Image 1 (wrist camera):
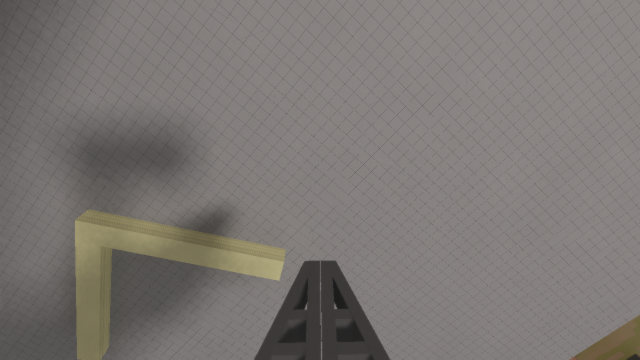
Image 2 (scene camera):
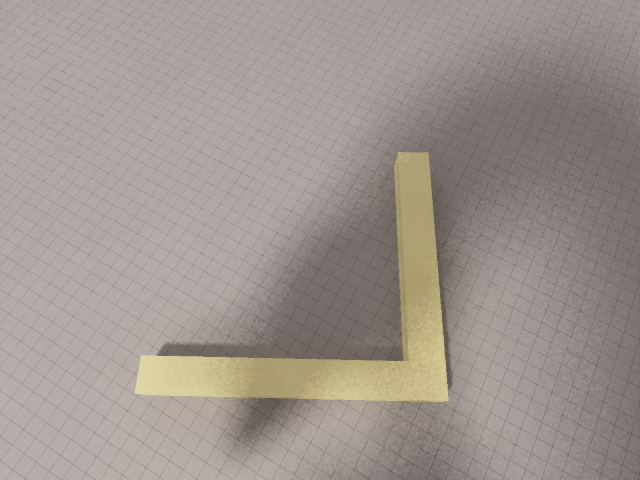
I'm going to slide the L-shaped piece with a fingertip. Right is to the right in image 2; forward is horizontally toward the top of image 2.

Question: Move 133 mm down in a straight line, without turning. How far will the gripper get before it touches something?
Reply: All the way
